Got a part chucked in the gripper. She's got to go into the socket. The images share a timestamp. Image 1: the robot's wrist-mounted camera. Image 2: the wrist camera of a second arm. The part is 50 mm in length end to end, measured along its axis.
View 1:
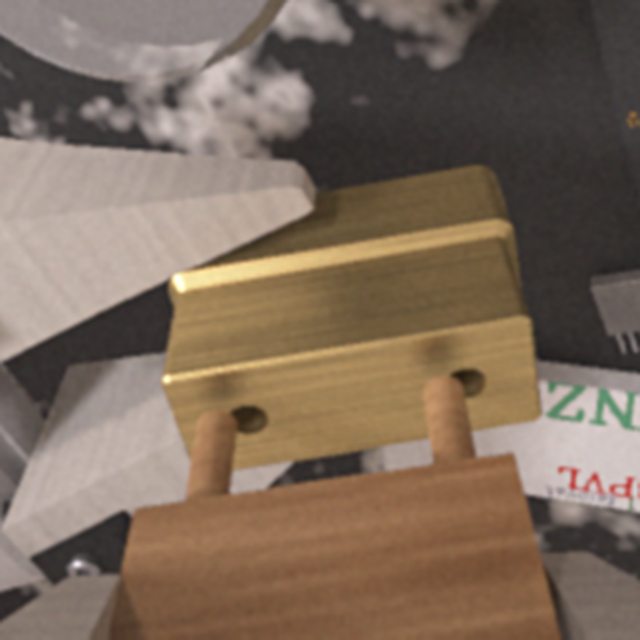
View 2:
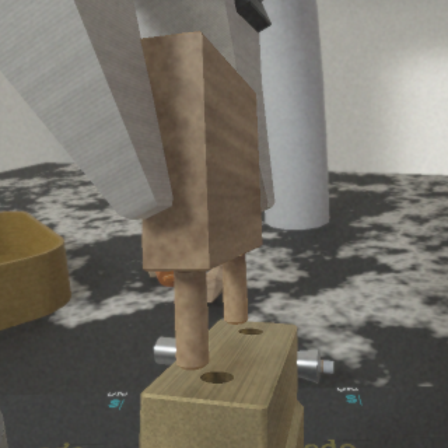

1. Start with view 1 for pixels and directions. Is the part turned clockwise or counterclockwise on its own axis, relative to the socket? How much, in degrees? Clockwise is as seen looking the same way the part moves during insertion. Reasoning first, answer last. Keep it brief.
Across its leading end, its midline runs from (198, 424) to (462, 385)
Matched to the socket, that would run from (199, 426) to (461, 383)
So it's rolled about 1° clockwise
Answer: Clockwise, 1 deg

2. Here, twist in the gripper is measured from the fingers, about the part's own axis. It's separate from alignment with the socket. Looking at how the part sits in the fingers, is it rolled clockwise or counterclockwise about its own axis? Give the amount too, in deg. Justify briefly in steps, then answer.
Across its leading end, its midline runs from (198, 424) to (462, 385)
Square in the fingers, that would run from (195, 409) to (462, 401)
So it's rolled about 9° counterclockwise
Answer: Counterclockwise, 9 deg

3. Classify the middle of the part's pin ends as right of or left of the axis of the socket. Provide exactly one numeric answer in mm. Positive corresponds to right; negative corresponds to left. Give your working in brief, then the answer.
Leading end at (329, 405), socket at (356, 401)
Gap along the axis ≈ 2.4 mm
Pushed straight in, it lands at (329, 389)
Its miss has a component of 26.4 px left
Scale that way ≈ 7.74 px/mm
Offset = 26.4 / 7.74 = 3.4 mm
Answer: -3.4

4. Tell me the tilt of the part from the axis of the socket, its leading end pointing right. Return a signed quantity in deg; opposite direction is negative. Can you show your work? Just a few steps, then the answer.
Leading end at (329, 405)
20 mm back along its center line: (332, 549)
If it were straight, that would be at (334, 556)
The difference has a component of 1.8 px left
At about 9.46 px/mm, that's 1.8 / 9.46 = 0.2 mm
Its back end leans asin(0.2 / 20) = 1° that way, so its leading end points right
Answer: 1

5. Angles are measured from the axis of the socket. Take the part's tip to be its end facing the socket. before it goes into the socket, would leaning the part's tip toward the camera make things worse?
no

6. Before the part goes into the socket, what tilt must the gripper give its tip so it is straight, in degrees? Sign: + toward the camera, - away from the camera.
+3°

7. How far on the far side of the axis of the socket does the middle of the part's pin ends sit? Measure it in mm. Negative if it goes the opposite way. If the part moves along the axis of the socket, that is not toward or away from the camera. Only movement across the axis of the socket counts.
-2.4

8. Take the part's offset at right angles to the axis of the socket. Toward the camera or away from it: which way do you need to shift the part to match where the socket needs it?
Away
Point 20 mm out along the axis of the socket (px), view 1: (365, 547)
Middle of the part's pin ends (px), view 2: (218, 340)
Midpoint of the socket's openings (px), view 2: (236, 350)
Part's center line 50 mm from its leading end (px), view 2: (209, 72)
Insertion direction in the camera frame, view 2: [-0.02, 1.00, -0.07]
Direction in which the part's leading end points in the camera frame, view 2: [0.04, 1.00, -0.08]
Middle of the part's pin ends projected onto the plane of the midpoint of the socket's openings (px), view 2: (217, 354)

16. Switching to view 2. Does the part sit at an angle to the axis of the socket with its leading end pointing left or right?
Right

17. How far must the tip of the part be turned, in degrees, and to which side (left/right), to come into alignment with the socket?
3 degrees, left

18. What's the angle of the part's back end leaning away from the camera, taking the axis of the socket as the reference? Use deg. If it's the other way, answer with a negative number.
1
